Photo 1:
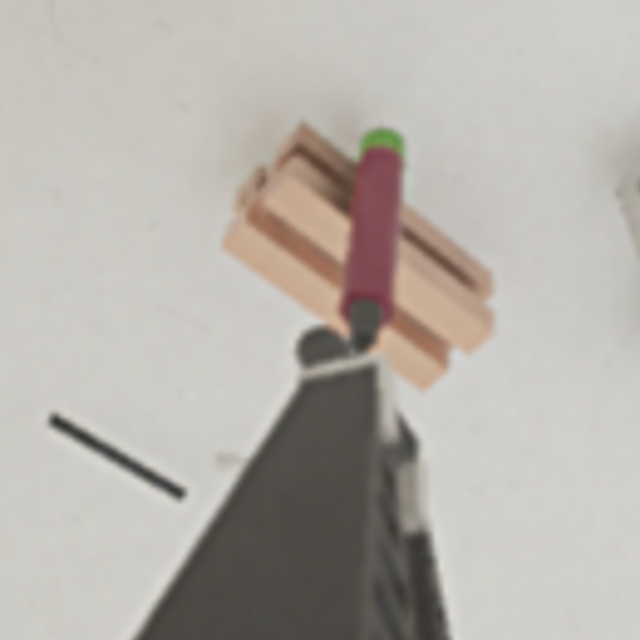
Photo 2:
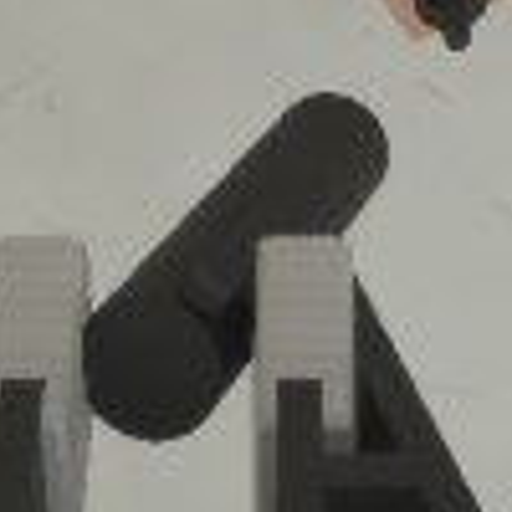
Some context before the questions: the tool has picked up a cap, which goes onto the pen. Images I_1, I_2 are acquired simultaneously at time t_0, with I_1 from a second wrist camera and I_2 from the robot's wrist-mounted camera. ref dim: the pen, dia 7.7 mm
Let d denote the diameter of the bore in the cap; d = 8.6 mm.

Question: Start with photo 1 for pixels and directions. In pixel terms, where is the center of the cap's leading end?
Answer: (320, 350)
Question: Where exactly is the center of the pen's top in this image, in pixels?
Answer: (361, 358)
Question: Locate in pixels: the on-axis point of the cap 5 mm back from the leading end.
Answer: (324, 357)
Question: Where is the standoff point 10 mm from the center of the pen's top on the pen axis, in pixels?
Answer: (358, 388)
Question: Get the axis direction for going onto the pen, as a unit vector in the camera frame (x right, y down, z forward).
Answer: [0.02, -0.62, 0.78]
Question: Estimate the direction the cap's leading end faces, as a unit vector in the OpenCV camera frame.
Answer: [-0.24, -0.28, 0.93]
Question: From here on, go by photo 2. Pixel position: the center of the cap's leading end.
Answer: (331, 150)
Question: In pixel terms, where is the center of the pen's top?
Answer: (457, 40)
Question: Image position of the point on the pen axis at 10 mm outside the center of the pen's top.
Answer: (468, 105)
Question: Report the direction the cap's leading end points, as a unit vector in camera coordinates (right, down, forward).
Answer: [0.24, -0.28, 0.93]
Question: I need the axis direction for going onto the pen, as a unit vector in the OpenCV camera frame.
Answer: [-0.05, -0.61, 0.79]
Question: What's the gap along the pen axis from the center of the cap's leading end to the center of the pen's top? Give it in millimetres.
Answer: 10.7 mm
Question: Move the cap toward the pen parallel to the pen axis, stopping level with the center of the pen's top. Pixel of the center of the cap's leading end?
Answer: (325, 79)
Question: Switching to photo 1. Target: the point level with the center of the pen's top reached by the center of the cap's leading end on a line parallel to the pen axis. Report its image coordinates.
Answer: (325, 317)
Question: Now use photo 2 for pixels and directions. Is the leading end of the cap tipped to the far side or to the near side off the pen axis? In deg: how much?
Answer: far side, 23°
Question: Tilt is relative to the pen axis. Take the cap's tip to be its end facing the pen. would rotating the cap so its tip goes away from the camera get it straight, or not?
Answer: no
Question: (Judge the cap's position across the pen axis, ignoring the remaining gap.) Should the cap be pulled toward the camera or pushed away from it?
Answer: pulled
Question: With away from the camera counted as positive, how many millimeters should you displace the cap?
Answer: -2.4 mm
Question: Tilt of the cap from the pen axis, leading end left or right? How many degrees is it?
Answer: right, 14°
